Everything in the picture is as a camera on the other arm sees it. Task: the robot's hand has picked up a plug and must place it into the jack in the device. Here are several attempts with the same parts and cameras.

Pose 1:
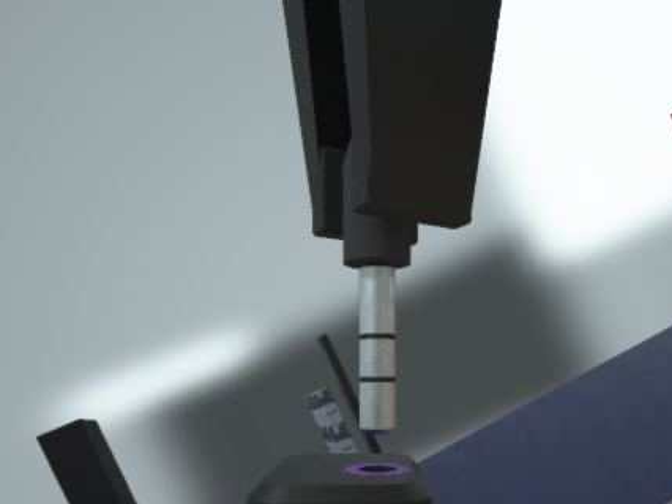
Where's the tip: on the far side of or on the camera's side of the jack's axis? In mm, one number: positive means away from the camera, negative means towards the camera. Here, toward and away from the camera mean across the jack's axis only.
0.0
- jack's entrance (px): (377, 469)
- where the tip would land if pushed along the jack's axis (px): (377, 469)

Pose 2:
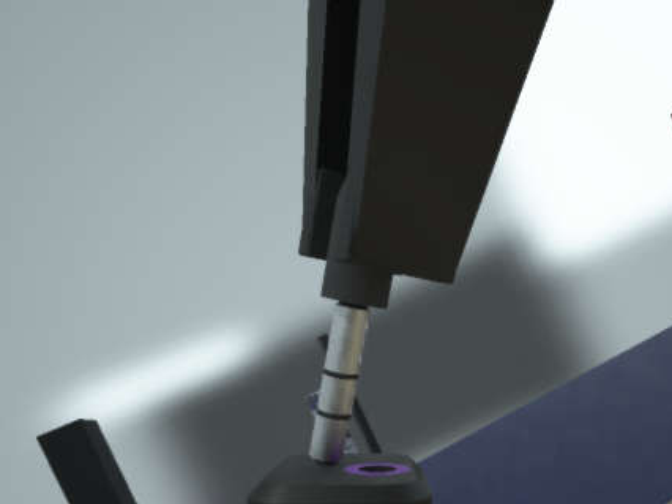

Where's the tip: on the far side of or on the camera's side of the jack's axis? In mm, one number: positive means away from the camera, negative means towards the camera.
5.6
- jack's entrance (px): (377, 469)
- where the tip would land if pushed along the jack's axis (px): (325, 464)

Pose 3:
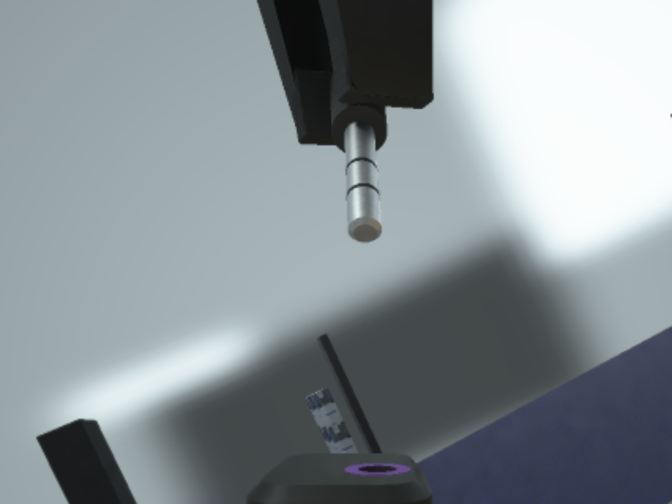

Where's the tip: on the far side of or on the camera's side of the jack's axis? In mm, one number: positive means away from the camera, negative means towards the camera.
3.5
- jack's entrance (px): (377, 469)
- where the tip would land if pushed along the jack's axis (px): (365, 465)

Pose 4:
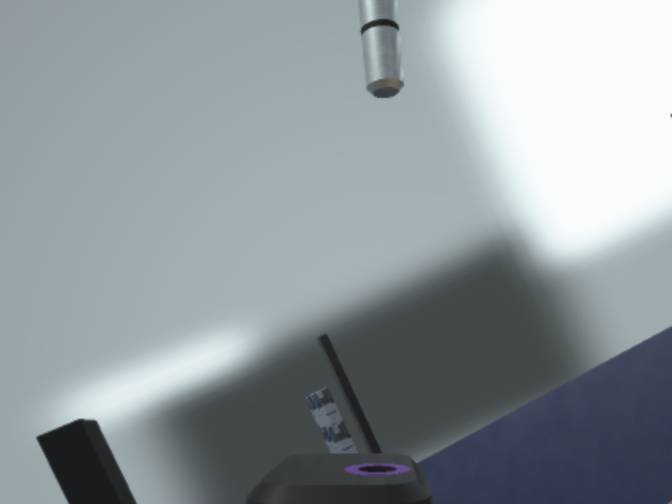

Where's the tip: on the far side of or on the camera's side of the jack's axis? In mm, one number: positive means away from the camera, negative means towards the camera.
-5.0
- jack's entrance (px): (377, 469)
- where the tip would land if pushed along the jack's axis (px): (386, 474)

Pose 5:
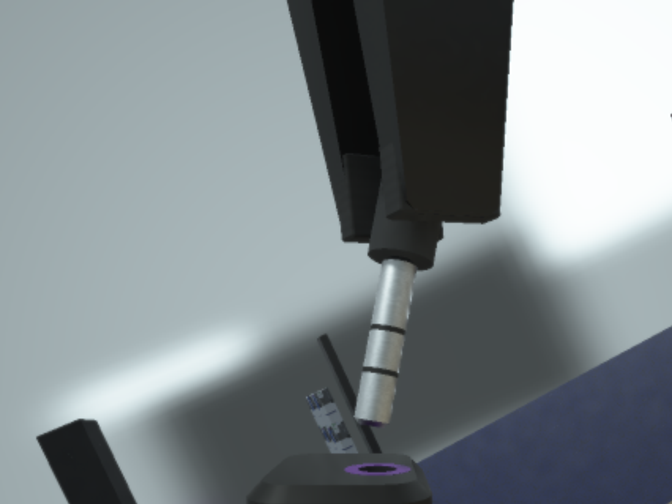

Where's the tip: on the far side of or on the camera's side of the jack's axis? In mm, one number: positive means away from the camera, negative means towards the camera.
-1.5
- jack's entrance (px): (377, 469)
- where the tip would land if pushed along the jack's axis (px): (371, 470)
